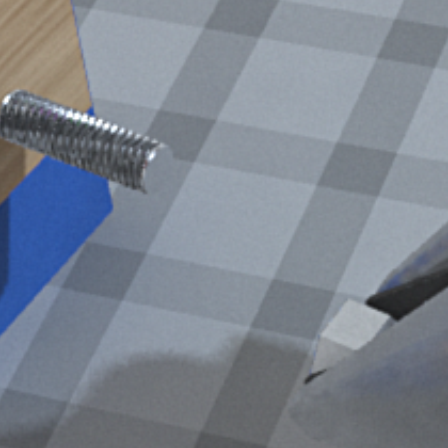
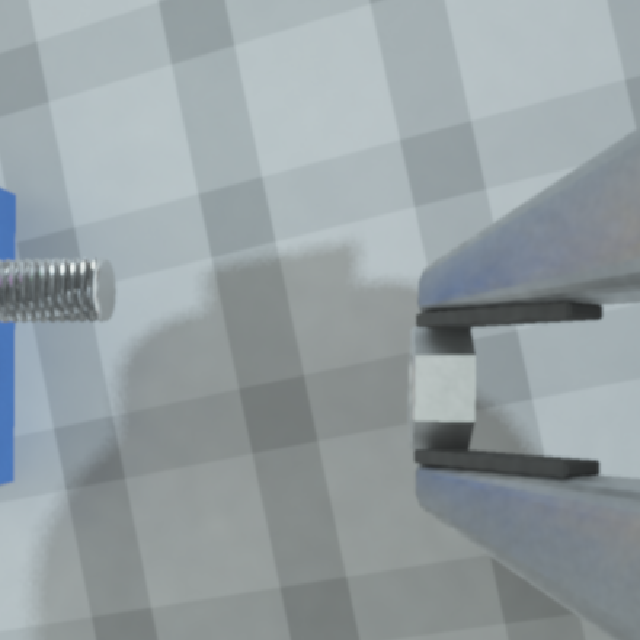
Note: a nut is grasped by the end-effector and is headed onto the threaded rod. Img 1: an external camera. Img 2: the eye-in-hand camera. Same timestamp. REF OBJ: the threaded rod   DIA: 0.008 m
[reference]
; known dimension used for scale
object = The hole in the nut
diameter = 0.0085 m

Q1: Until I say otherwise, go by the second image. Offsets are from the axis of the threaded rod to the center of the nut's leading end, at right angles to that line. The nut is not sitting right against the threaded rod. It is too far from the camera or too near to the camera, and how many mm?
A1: Too far from the camera, by 6.9 mm.
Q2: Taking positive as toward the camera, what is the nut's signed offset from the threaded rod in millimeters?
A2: -6.9 mm
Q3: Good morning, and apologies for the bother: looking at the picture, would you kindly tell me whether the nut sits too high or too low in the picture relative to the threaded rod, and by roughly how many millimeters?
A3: Too low, by 12.0 mm
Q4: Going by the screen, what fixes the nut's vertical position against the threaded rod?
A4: Bring it higher
